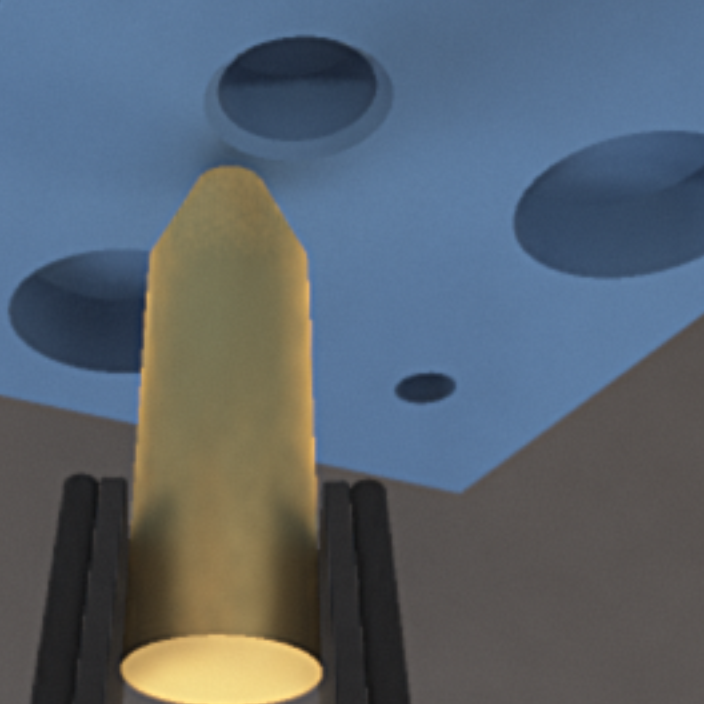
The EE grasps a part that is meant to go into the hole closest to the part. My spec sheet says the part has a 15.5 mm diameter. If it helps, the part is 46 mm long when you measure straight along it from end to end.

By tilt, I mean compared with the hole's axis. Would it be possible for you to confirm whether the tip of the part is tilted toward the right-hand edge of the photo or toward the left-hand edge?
It is tilted toward the right-hand edge.
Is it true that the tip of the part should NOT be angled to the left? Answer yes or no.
no
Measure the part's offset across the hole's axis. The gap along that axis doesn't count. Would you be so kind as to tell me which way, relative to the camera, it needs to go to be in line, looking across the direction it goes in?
Toward the camera
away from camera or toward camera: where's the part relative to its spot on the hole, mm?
away from camera, 11.1 mm
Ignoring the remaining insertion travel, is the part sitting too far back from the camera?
Yes.
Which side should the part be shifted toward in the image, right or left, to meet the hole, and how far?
Right, 7.4 mm
